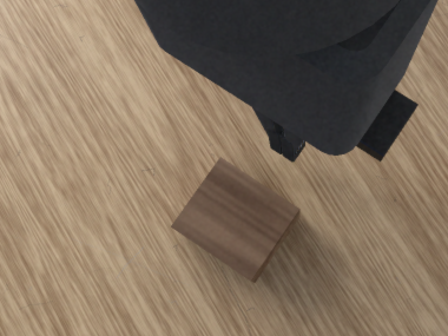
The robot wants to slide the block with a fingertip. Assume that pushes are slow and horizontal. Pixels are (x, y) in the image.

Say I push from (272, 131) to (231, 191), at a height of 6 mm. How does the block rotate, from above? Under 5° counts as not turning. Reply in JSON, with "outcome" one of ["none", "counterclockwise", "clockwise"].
{"outcome": "counterclockwise"}

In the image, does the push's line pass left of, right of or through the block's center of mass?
Left of it

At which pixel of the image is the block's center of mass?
(238, 221)

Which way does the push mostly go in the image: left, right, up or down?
down
